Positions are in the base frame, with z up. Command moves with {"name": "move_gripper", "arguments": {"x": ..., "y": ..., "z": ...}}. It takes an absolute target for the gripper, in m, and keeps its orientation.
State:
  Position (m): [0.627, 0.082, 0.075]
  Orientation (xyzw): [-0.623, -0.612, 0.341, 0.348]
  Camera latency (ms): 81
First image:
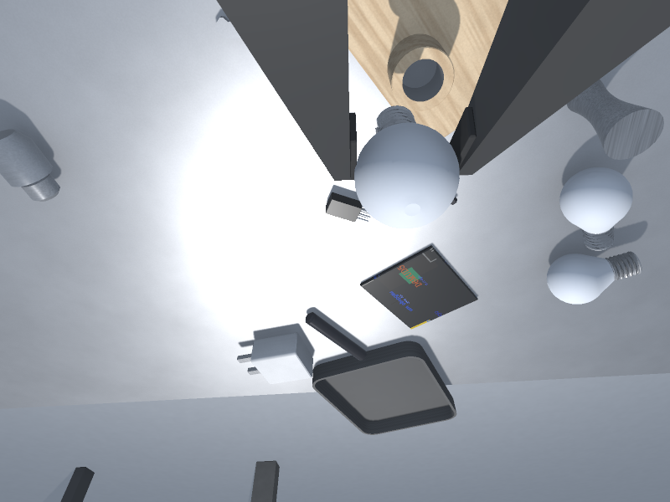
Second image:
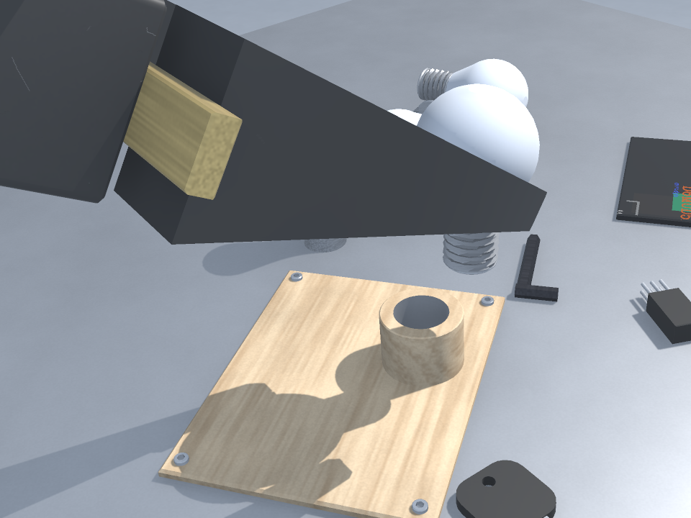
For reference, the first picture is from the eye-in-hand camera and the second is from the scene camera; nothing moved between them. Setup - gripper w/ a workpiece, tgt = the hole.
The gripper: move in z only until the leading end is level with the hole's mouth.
{"name": "move_gripper", "arguments": {"x": 0.627, "y": 0.082, "z": 0.051}}
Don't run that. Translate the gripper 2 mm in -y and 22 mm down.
{"name": "move_gripper", "arguments": {"x": 0.627, "y": 0.080, "z": 0.053}}
